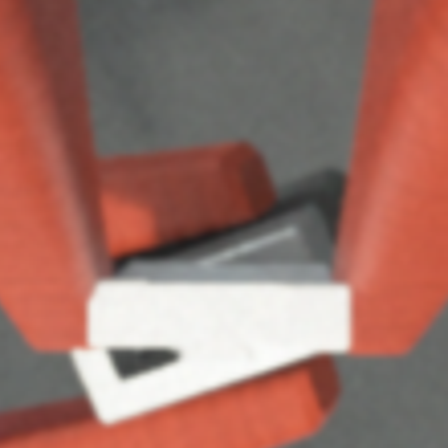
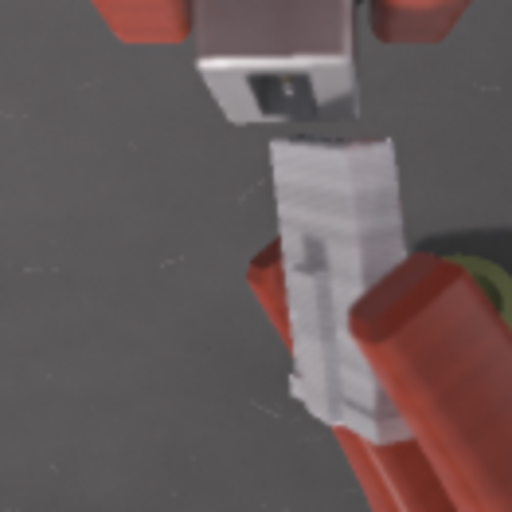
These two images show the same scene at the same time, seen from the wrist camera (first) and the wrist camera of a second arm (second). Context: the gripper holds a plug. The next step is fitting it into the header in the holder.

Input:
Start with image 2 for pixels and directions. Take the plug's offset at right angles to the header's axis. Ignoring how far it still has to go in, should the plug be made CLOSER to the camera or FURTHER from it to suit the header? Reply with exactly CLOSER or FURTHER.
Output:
CLOSER
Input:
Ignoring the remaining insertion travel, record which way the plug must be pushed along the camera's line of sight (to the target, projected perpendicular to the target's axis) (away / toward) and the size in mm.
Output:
Toward, 5.4 mm
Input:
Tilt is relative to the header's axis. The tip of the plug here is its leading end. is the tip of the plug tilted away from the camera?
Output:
no
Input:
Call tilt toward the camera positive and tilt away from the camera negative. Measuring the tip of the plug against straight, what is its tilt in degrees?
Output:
+13°
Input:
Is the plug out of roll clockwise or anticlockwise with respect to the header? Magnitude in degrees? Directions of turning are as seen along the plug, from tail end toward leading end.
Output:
clockwise, 22°
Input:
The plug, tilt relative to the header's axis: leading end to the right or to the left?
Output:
left
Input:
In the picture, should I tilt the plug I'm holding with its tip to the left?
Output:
No
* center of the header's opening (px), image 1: (197, 329)
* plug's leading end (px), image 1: (228, 287)
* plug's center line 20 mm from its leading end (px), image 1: (219, 311)
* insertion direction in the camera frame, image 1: [0.21, -0.23, 0.95]
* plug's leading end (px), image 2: (327, 139)
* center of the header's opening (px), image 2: (284, 96)
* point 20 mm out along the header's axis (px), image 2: (287, 342)
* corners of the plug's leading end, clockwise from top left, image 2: (268, 139), (313, 132), (394, 139), (343, 147)
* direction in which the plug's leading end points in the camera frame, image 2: [-0.11, -0.99, 0.04]
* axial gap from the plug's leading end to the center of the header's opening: 2.8 mm
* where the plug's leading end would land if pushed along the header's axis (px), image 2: (326, 107)
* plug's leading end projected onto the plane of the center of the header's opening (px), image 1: (235, 279)
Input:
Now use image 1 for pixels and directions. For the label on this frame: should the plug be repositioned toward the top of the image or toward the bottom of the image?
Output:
Bottom
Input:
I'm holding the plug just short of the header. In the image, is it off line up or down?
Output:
up
